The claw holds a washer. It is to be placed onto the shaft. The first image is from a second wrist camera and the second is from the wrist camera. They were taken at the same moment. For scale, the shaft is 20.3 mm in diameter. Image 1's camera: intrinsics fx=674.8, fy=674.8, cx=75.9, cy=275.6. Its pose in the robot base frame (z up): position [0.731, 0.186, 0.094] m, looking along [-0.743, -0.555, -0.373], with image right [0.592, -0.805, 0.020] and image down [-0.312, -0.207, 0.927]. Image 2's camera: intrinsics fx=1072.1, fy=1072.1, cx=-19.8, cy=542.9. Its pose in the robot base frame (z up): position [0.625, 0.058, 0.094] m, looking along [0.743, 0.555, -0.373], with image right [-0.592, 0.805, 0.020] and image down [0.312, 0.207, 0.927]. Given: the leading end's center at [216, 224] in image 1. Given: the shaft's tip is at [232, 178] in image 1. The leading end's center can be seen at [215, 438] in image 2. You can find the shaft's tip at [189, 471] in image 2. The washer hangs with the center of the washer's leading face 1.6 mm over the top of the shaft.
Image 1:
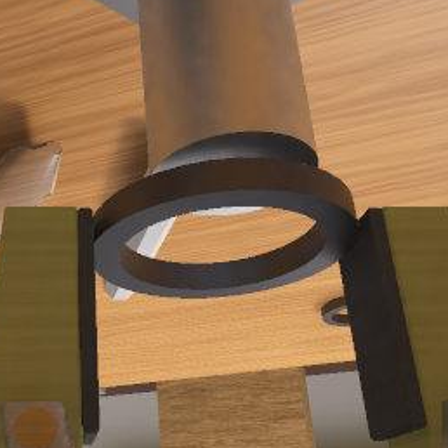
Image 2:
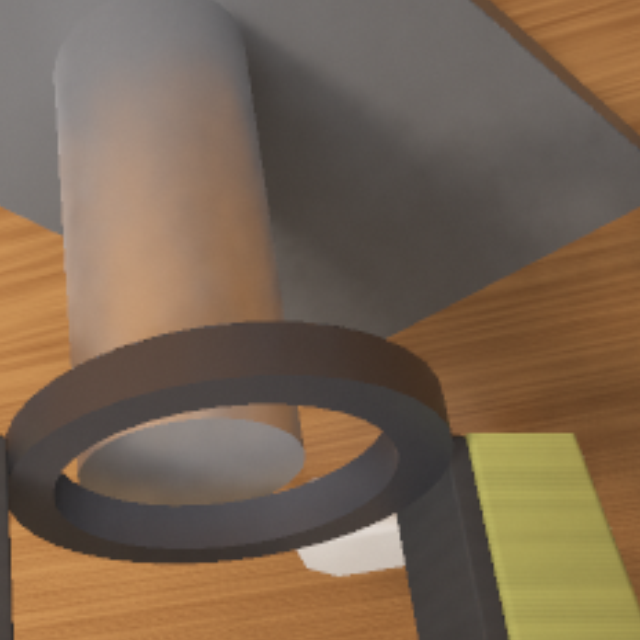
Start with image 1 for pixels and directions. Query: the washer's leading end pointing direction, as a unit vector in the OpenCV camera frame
[-0.02, -0.93, 0.37]

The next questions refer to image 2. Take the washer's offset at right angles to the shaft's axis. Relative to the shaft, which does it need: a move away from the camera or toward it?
away

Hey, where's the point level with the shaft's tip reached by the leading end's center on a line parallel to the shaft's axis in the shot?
[213, 421]

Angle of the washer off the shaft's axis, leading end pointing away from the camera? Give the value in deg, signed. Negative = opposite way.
0

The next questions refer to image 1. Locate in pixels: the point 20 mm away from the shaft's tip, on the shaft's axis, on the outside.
[251, 333]

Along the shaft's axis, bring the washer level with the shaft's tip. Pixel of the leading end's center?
[215, 213]

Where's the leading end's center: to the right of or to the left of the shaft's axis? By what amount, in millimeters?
left, 3 mm

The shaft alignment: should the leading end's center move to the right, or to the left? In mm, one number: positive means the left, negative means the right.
-3
